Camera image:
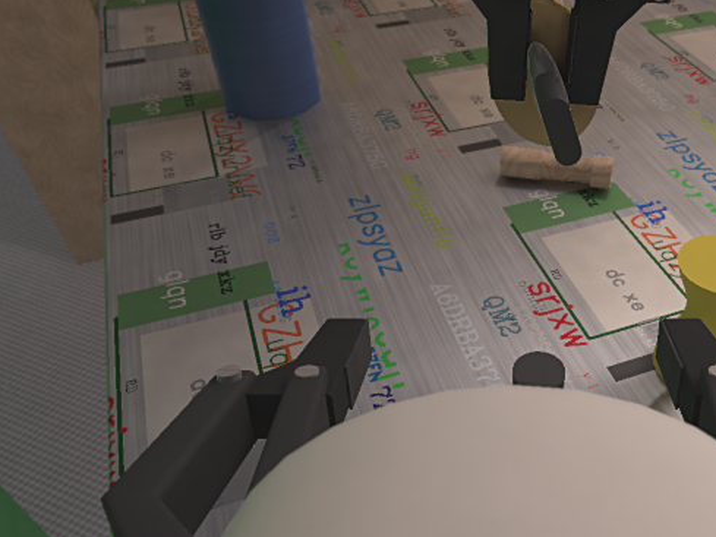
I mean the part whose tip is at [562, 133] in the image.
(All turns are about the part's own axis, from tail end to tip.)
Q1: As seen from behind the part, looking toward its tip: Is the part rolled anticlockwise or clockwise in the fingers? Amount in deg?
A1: Clockwise, 24 deg

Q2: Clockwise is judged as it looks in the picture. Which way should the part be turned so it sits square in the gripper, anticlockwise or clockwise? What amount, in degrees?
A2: Clockwise, 24 deg

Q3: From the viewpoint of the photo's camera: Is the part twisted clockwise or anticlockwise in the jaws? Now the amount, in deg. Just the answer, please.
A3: Anticlockwise, 24 deg

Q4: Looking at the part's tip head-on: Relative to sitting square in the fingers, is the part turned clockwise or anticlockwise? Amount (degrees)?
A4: Anticlockwise, 24 deg
